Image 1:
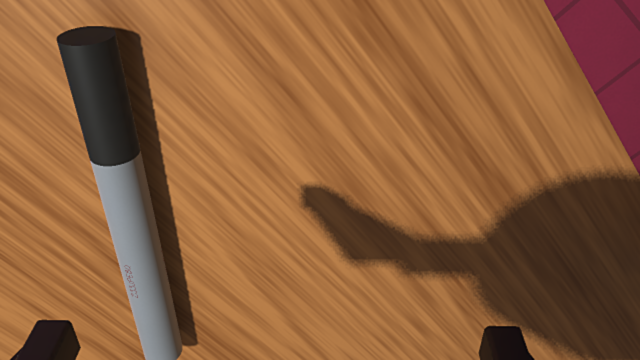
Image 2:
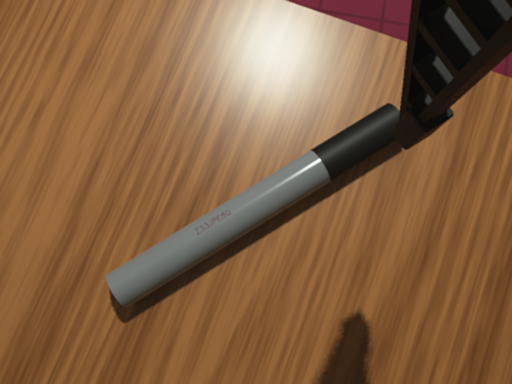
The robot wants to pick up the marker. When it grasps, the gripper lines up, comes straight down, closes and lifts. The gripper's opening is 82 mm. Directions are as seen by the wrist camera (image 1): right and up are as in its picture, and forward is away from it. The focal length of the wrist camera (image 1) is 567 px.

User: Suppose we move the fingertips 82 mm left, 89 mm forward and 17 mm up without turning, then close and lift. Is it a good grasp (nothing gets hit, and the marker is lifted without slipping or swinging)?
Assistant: Yes
